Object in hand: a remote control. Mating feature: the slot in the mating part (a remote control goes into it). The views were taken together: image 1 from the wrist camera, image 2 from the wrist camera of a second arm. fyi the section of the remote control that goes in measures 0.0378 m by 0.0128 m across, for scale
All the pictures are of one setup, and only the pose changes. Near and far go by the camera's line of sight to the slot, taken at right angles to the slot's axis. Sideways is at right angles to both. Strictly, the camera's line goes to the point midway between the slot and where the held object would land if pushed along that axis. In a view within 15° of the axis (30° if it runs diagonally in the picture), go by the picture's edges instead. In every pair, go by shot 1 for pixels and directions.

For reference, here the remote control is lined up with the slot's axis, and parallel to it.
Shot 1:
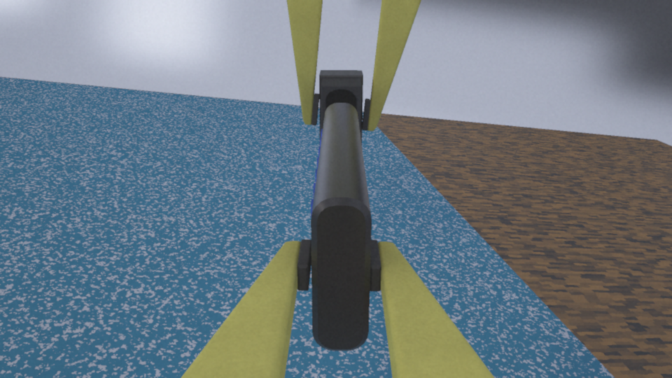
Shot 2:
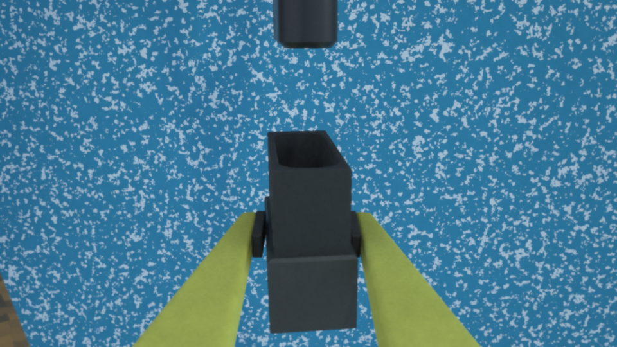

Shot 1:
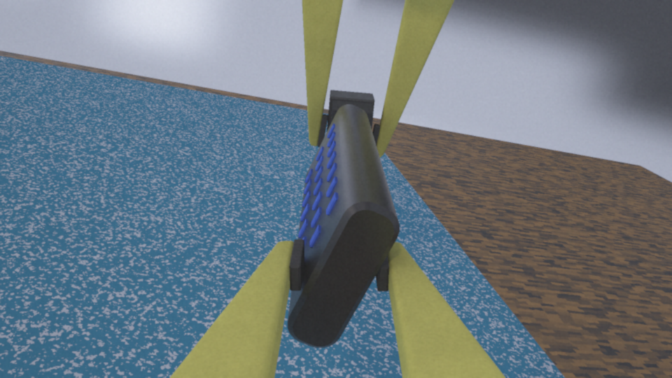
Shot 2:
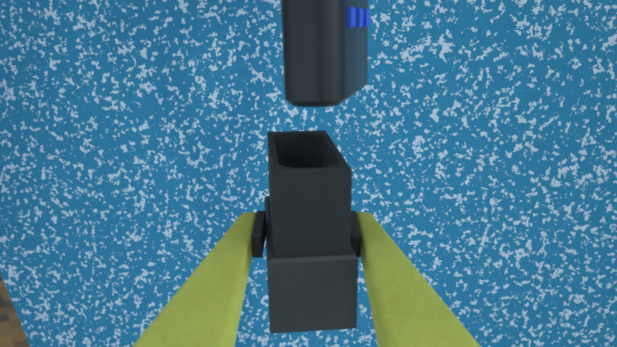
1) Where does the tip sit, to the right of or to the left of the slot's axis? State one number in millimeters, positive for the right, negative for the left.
-5
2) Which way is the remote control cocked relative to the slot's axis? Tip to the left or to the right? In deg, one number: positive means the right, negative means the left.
-1
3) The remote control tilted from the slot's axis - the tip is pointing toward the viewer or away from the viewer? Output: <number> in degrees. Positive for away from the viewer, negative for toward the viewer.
0
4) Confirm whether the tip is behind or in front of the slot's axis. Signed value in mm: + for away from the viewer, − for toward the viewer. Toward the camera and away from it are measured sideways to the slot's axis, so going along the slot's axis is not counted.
-9
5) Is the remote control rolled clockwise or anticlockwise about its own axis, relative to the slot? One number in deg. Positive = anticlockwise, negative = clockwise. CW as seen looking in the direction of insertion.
-21
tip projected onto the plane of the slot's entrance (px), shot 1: (336, 139)
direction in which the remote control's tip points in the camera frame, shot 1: [-0.01, -0.34, 0.94]

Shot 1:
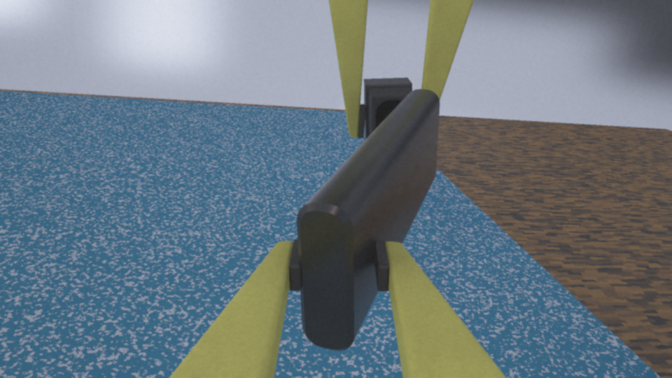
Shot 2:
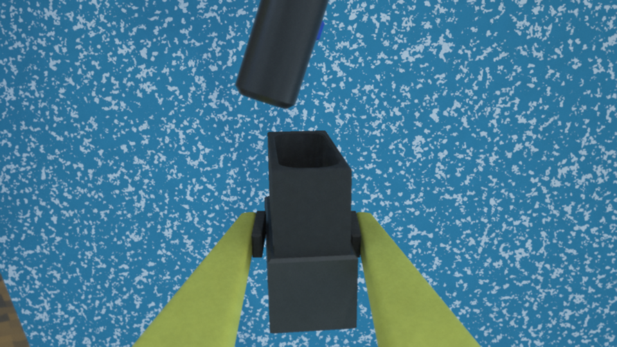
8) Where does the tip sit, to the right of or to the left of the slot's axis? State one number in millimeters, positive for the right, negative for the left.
12
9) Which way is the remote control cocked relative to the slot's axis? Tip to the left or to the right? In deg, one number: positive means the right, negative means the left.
19
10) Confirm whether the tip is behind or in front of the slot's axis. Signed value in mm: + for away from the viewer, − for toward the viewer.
-3
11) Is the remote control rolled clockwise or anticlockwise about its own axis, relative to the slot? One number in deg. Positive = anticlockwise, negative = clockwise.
-1
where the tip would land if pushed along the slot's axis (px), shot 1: (417, 128)
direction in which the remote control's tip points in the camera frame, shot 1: [0.34, -0.38, 0.86]

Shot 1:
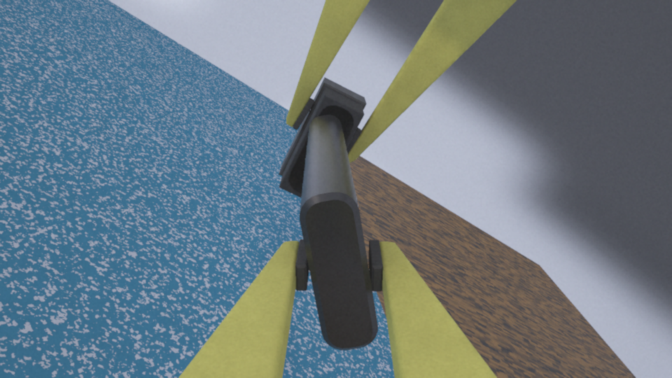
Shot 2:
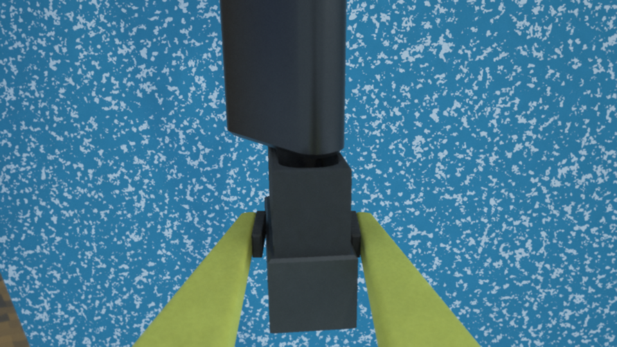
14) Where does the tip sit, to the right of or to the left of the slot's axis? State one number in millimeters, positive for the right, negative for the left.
4
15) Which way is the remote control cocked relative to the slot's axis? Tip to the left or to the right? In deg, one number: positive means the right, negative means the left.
-1
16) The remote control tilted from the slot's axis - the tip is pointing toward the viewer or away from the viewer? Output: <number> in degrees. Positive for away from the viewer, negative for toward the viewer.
2
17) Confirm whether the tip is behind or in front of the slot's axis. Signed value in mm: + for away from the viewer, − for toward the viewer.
3
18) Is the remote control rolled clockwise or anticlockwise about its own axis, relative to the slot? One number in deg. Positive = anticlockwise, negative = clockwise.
36
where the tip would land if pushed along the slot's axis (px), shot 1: (331, 160)
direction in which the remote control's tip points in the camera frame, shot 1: [-0.02, -0.28, 0.96]

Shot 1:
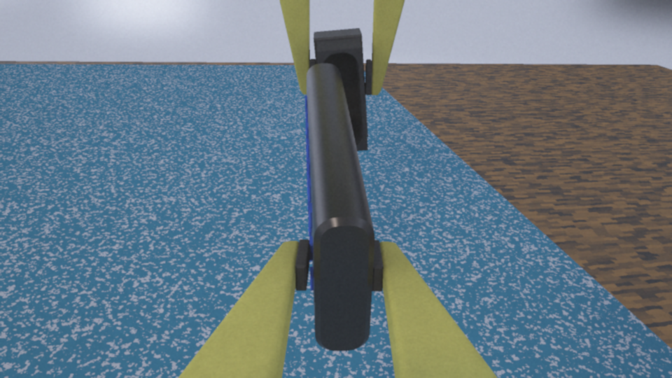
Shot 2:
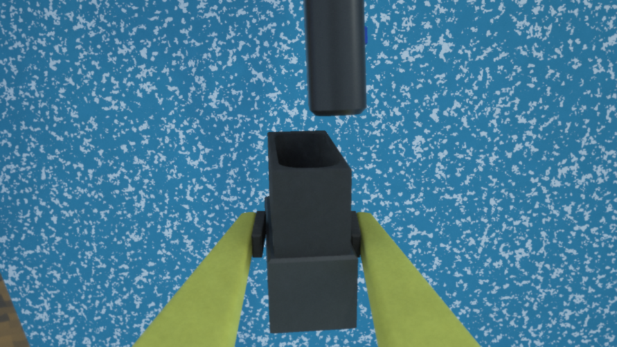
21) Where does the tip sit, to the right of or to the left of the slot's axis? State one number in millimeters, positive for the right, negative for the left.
-8
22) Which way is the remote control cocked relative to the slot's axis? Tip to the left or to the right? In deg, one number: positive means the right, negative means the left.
-2
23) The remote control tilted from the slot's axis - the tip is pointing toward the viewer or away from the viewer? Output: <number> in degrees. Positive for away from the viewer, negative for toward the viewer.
-6
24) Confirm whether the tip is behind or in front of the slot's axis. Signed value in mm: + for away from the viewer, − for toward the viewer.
0
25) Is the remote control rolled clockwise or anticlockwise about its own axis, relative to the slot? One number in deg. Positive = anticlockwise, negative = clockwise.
-5
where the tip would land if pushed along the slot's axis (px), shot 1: (323, 104)
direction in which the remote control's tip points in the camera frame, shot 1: [-0.06, -0.50, 0.87]
